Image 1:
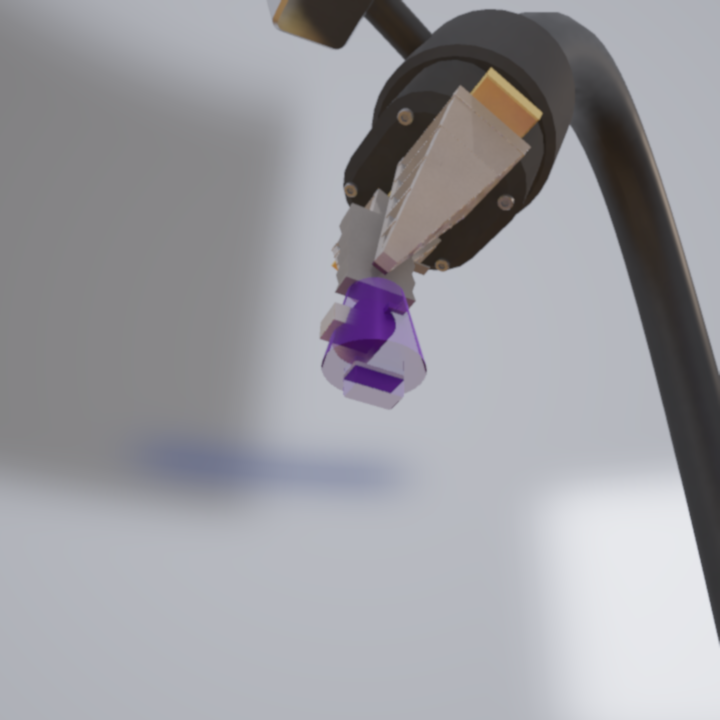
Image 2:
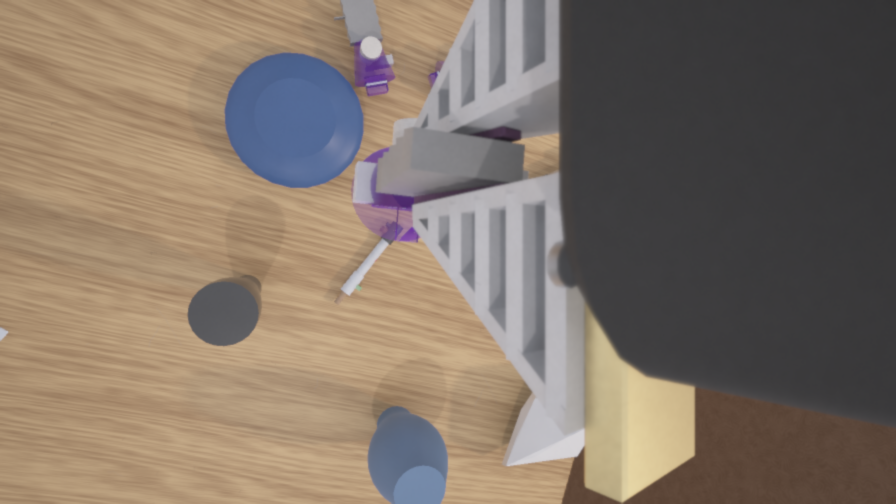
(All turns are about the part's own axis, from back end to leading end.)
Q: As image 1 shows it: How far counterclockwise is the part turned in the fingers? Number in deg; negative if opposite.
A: 5

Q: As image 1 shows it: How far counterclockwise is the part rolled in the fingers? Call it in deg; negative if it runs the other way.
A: 5
